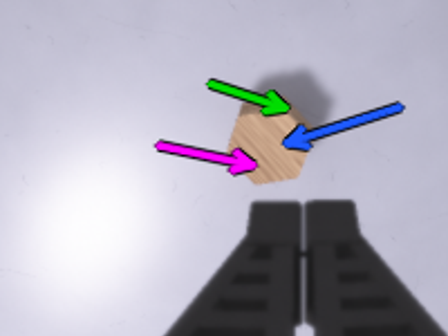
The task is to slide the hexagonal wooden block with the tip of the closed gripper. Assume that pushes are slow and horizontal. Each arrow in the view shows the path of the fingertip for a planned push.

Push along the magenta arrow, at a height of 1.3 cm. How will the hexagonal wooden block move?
It slides, and turns counterclockwise by about 25° (seen from above).
